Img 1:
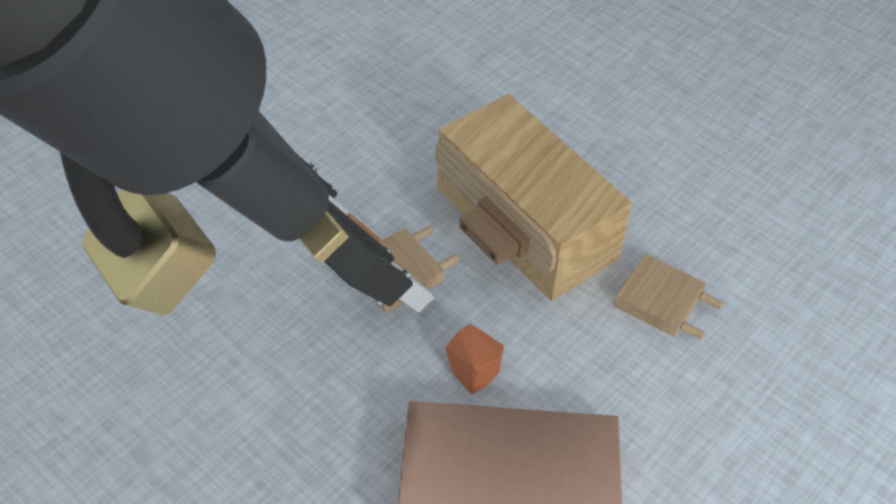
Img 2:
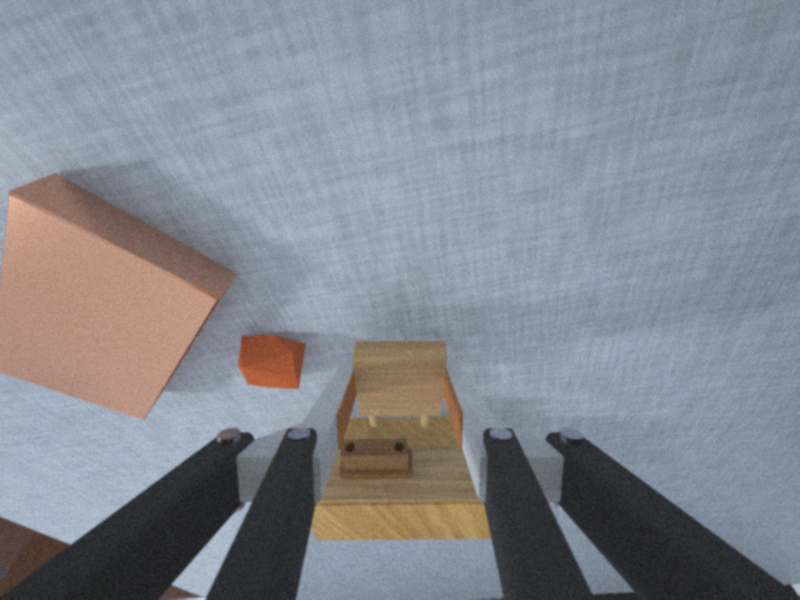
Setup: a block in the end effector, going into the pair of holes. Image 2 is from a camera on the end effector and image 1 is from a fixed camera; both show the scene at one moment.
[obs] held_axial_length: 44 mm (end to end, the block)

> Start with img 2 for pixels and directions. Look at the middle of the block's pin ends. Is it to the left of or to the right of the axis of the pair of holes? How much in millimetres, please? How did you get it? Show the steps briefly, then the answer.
Tip at (400, 423), pair of holes at (374, 447)
Gap along the axis ≈ 11.0 mm
Pushed straight in, it lands at (400, 437)
Its miss has a component of 26.7 px to the right
Scale that way ≈ 2.3 px/mm
Offset = 26.7 / 2.3 = 11.6 mm
Answer: Right, 11.6 mm

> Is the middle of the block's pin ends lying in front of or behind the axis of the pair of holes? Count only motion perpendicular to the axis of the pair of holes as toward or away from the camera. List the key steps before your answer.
Img 2: tip at (400, 423), pair of holes at (374, 447)
Img 1: tip at (444, 242), pair of holes at (478, 241)
Let g be the gap along the axis, d the offset away from img 2's camera, and s the offset to the right in img 2
s ≈ 11.6 mm
In img 2 it looks 7.0 mm out along the axis: 0.47 g + 0.88 d - 0.07 s = 7.0
In img 1 it looks 14.0 mm out along the axis: 0.9 g + 0.33 d + 0.27 s = 14.0
Solving: g = 11.0 mm, d = 3.0 mm
Answer: Behind

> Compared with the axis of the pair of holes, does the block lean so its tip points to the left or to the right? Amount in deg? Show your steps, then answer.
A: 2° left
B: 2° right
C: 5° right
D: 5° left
Tip at (400, 423)
30 mm back along its center line: (400, 376)
If it were straight, that would be at (398, 377)
The difference has a component of 2.2 px to the right
At about 2.74 px/mm, that's 2.2 / 2.74 = 0.8 mm
Its tail end leans asin(0.8 / 30) = 2° that way, so its tip points to the left
Answer: A

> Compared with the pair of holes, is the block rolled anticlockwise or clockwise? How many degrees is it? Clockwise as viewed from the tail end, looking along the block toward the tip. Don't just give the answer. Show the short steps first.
Across its tip, its midline runs from (370, 423) to (429, 423)
Matched to the pair of holes, that would run from (370, 423) to (429, 423)
So it's rolled about 0°
Answer: 0°

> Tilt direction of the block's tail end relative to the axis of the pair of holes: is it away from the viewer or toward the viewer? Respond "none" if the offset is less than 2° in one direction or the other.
none
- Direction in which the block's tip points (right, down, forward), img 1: [0.81, -0.45, 0.37]
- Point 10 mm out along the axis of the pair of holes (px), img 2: (372, 434)
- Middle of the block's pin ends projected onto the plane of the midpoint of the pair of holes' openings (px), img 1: (463, 232)

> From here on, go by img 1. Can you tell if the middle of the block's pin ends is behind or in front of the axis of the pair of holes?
Behind

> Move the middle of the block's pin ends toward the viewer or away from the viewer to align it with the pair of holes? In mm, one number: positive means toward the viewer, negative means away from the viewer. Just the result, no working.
9.6

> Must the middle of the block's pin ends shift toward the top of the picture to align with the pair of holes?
No

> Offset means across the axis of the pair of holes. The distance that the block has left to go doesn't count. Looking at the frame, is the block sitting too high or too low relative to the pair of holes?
Too high
